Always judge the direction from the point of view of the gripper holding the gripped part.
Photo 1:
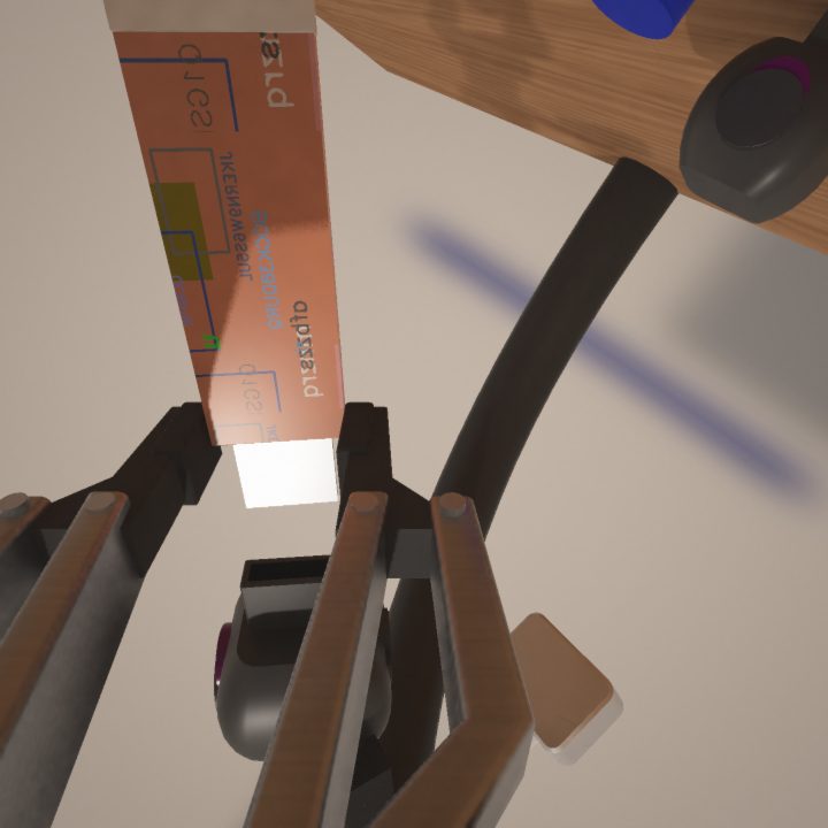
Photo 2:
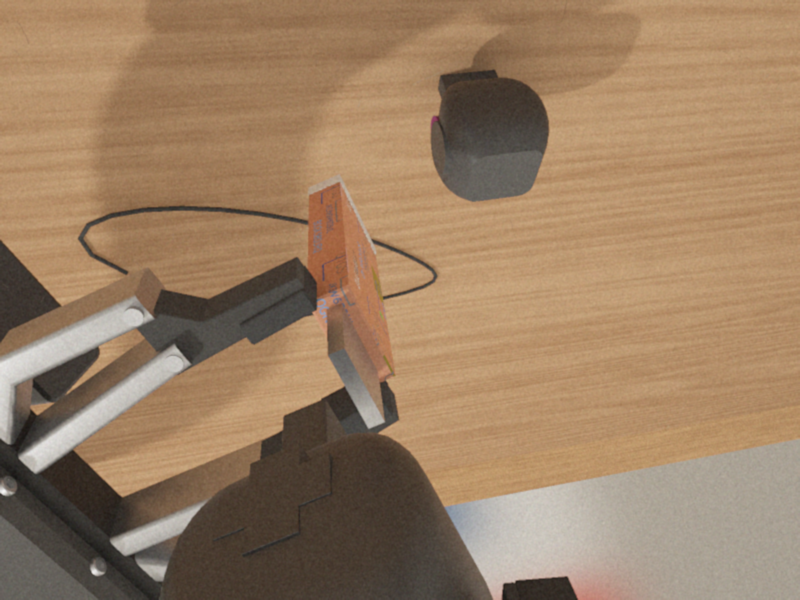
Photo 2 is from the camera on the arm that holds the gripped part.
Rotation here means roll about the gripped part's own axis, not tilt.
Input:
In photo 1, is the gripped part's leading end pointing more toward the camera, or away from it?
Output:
Toward

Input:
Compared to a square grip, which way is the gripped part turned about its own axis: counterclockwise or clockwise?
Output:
Counterclockwise
